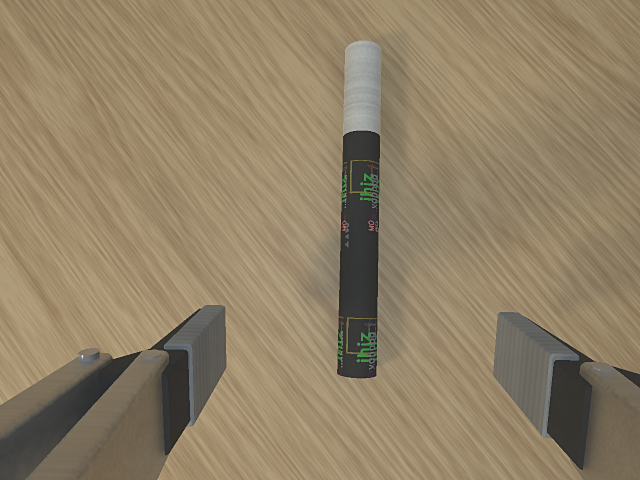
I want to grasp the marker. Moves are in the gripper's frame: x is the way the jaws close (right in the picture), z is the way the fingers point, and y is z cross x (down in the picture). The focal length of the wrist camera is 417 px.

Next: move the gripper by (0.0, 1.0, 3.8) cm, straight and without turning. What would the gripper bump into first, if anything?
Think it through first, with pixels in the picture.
Path of the gripper's tip: (359, 341) to (353, 330)
Height above the table: 3.5 cm to -0.4 cm
After 3.3 cm, a finger hits the table at (465, 360).
Answer: The table
